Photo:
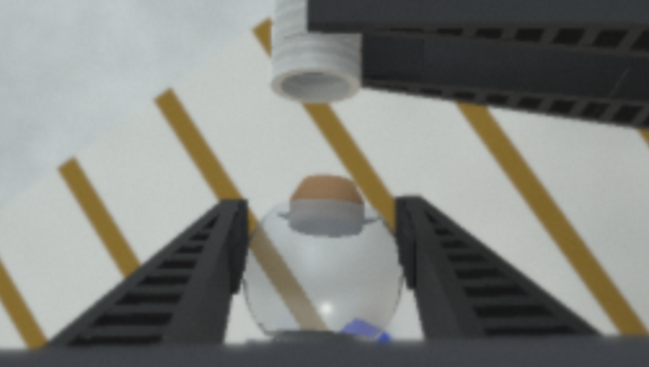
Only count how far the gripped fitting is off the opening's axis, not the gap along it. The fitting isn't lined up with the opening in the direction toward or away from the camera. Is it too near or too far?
Too near

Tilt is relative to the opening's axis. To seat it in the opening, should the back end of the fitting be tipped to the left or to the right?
right

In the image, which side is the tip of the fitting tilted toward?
Right

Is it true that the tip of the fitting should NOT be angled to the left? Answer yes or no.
no

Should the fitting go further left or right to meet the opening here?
left

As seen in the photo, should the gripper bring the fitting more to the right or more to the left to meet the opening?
It should bring it more to the left.

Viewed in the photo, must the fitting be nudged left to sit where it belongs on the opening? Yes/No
Yes
